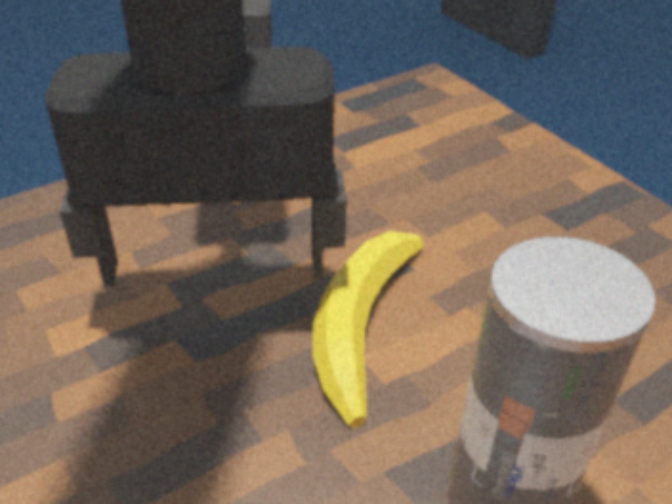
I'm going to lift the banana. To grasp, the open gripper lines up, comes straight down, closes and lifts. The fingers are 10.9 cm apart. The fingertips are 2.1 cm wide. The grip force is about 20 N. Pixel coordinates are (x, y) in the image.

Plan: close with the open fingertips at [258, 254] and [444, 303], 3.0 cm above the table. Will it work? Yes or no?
No
